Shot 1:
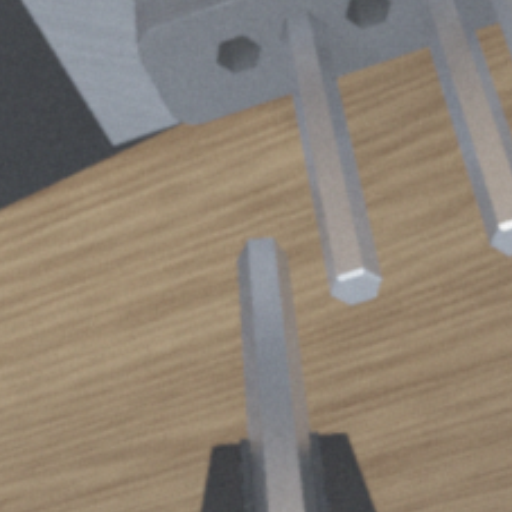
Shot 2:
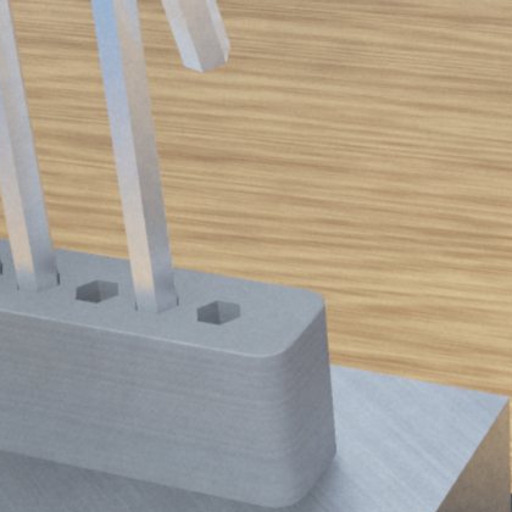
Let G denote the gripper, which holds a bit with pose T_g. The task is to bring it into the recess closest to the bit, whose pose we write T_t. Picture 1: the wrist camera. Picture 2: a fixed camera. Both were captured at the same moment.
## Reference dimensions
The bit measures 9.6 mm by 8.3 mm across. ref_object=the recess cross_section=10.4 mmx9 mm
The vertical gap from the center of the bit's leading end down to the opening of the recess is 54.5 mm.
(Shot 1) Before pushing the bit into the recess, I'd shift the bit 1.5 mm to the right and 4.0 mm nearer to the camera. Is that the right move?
No. Swing the bit's tail end 17° further from the camera, pivoting on its leading end. Roll it 16° anticlockwise, as seen from its tail end. Then make that move, and guide it straight in.
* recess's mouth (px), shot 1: [238, 54]
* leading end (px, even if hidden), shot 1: [262, 256]
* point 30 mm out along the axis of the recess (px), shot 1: [253, 150]
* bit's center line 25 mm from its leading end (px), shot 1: [269, 330]
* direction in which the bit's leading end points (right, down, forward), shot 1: [-0.10, -0.59, 0.80]
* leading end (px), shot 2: [208, 58]
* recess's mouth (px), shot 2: [218, 312]
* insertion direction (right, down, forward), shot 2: [0.05, 0.82, 0.58]
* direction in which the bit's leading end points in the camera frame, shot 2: [0.20, 0.63, 0.75]
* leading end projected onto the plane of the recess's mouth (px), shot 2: [236, 306]
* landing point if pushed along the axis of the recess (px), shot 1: [234, 70]
